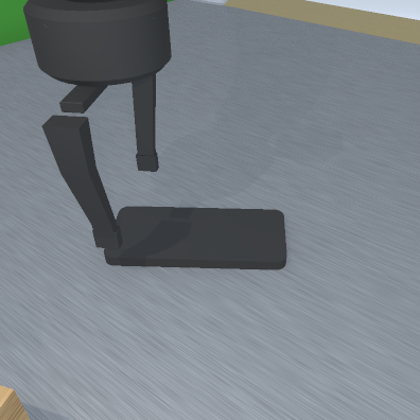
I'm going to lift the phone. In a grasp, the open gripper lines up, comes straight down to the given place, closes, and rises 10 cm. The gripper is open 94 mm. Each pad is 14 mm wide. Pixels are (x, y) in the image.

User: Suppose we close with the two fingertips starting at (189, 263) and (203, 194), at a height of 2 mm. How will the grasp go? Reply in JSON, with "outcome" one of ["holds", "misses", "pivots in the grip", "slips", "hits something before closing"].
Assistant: {"outcome": "hits something before closing"}
